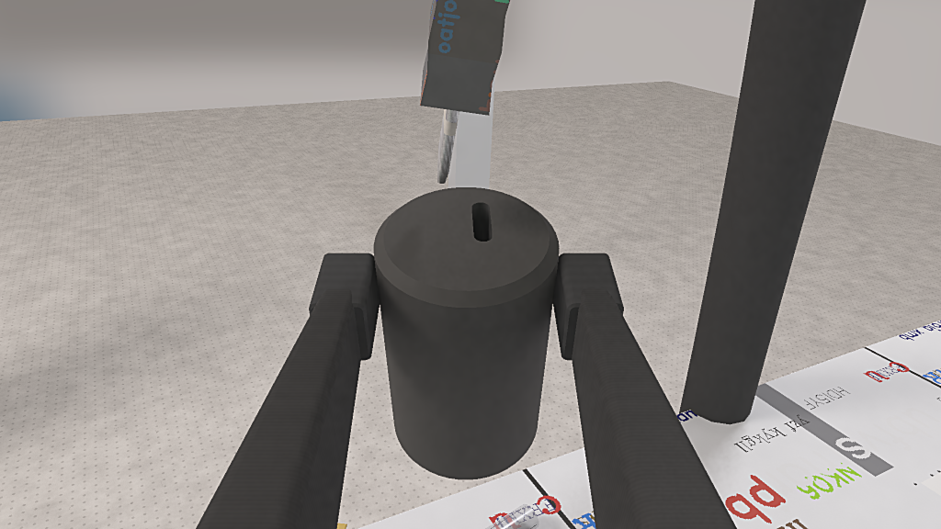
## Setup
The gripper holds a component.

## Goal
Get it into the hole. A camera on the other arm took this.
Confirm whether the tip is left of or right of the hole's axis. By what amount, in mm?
8.2 mm left
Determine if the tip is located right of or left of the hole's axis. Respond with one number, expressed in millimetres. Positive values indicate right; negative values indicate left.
-8.2
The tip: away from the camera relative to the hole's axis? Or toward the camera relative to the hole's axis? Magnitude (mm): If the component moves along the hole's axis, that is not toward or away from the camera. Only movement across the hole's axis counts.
3.1 mm away
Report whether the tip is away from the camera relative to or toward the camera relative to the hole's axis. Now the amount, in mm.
3.1 mm away
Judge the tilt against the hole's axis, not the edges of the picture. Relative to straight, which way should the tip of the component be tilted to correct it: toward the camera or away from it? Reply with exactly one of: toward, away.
away
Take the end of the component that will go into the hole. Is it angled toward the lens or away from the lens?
Toward the lens
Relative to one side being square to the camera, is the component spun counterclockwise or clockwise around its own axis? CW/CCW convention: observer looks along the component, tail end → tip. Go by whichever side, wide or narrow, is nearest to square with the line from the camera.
counterclockwise
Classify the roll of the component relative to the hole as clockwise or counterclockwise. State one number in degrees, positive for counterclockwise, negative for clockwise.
-1
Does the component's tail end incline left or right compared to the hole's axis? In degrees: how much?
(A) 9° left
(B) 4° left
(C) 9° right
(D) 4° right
C
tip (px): [441, 172]
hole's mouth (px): [481, 221]
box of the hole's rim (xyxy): [471, 202, 492, 241]
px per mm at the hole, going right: 4.9
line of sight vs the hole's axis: 53°
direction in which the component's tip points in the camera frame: [-0.16, 0.78, 0.60]
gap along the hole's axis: 9.8 mm
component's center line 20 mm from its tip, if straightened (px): [438, 78]
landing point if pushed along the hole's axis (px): [442, 212]
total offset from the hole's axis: 8.7 mm
